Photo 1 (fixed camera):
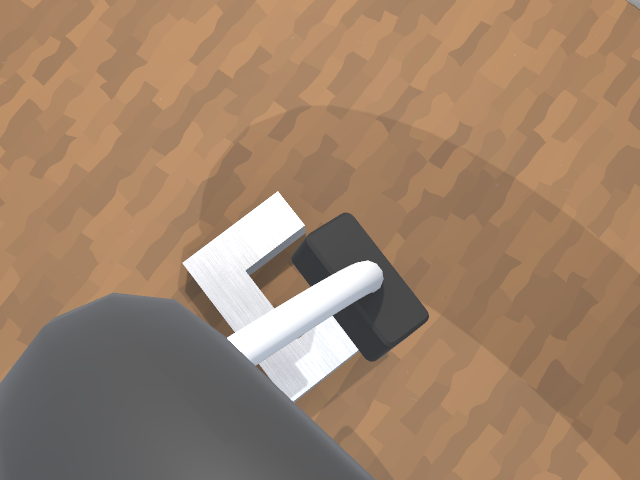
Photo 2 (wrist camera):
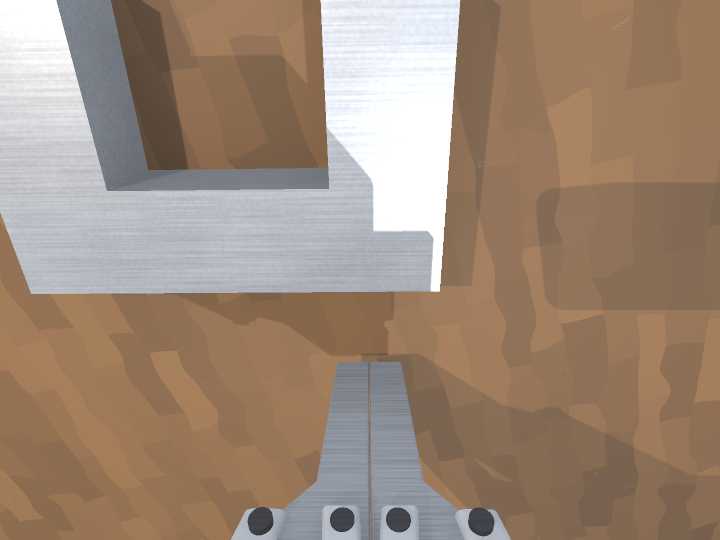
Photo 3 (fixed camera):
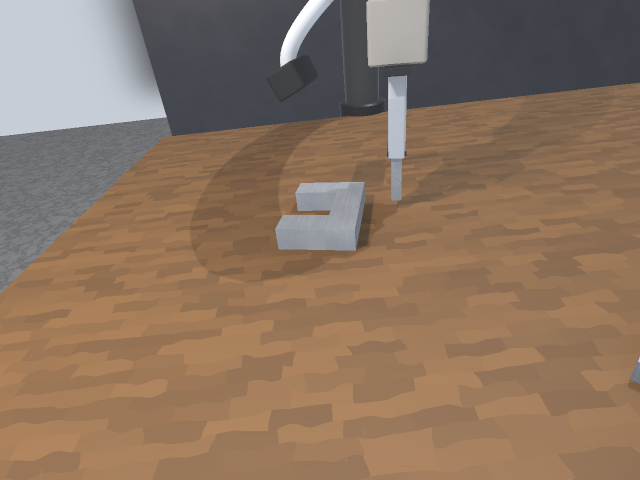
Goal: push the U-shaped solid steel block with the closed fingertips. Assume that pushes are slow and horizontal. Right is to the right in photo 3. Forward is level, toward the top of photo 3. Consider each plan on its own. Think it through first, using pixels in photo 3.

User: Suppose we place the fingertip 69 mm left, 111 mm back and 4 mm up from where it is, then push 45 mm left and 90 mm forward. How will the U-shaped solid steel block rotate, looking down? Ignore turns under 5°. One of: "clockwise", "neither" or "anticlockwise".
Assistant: Center of mass: (330, 212)
Path: (330, 260) to (281, 211)
Looking along the push, its line passes 42 mm left of the center of mass.
Pushing on the left turns it clockwise.
Answer: clockwise

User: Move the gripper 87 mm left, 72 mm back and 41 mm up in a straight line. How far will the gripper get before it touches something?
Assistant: Path of the gripper's tip: (396, 196) to (301, 196)
Height above the table: 12 mm to 53 mm
Nothing is in the way.
Answer: All the way

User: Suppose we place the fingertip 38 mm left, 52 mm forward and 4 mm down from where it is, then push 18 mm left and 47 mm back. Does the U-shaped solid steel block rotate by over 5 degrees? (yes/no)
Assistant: Center of mass: (330, 212)
Path: (354, 182) to (340, 202)
The line of the push goes through the center of mass.
That leaves almost no lever to turn it.
Answer: no
